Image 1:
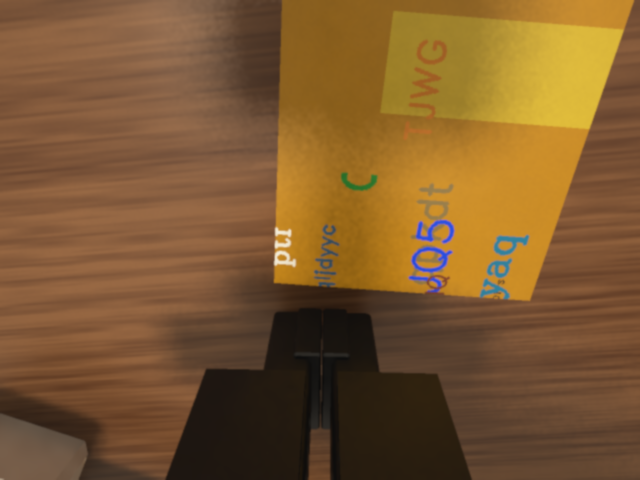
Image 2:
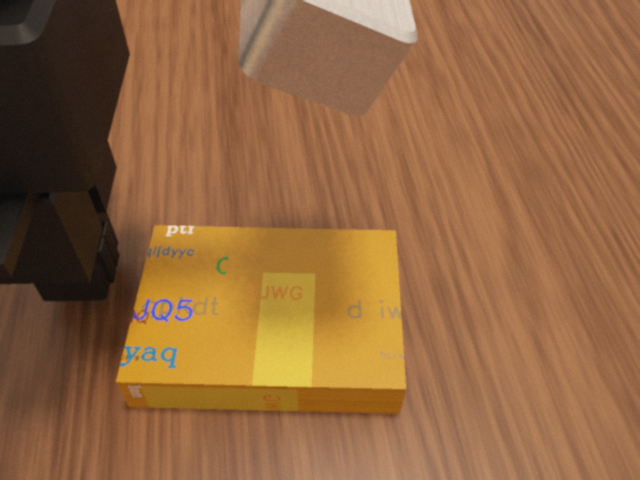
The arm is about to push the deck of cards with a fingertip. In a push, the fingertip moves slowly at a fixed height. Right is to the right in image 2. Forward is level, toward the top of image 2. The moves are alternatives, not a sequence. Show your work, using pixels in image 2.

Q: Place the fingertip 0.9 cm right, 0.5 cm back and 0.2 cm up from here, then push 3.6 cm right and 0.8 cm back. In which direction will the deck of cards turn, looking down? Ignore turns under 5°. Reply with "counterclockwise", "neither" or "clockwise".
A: Center of mass: (269, 313)
Path: (102, 277) to (203, 298)
The line of the push goes through the center of mass.
That leaves almost no lever to turn it.
Answer: neither

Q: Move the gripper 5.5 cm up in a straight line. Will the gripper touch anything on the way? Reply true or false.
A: Path of the gripper's tip: (81, 269) to (27, 154)
Height above the table: 0.7 cm to 6.2 cm
Nothing is in the way.
Answer: false
